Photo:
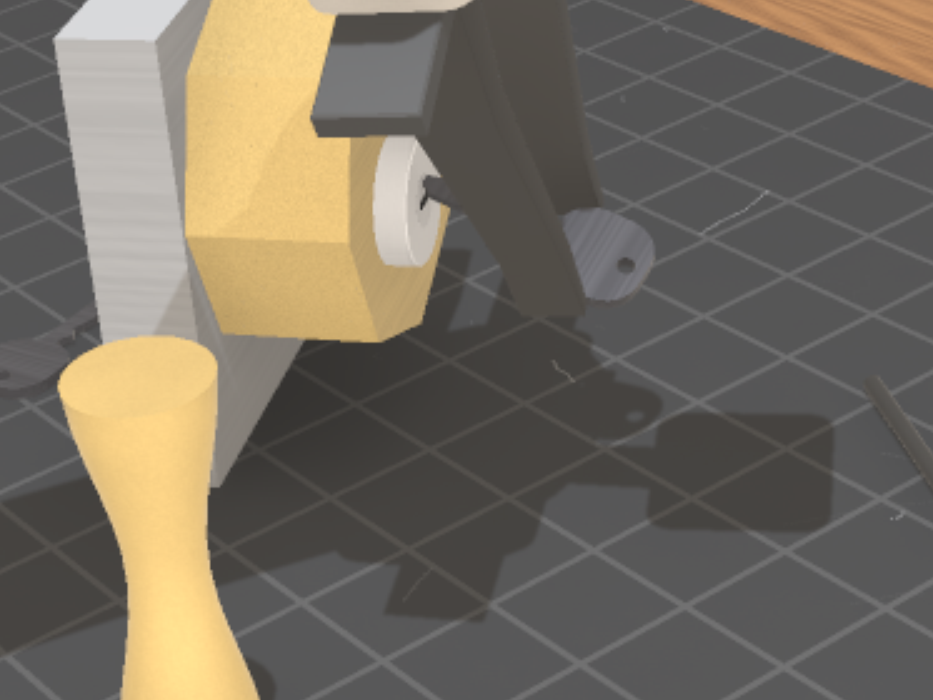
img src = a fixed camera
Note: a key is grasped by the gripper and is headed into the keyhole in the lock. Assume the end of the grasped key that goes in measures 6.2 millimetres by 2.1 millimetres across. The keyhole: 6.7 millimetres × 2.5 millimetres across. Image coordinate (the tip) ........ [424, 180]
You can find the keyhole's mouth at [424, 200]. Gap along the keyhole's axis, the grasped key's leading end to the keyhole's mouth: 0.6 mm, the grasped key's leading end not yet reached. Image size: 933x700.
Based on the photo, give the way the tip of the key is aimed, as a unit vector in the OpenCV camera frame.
[-0.86, -0.40, 0.33]
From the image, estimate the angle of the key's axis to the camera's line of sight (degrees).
74
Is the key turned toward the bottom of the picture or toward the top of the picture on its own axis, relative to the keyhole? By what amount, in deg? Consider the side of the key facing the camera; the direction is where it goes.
Hard to tell from this view: probably between 13° down and 54° down. I'd look again from closer, or from another side.
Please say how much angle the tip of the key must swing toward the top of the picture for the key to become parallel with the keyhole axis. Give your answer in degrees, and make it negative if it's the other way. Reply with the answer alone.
-21
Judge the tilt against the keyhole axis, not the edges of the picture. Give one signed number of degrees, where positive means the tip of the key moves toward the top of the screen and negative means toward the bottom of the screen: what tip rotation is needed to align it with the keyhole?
-21
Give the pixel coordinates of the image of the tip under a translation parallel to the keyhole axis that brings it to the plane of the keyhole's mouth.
[422, 180]
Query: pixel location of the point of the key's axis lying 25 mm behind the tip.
[528, 226]
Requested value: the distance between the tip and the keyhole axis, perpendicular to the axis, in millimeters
4.9
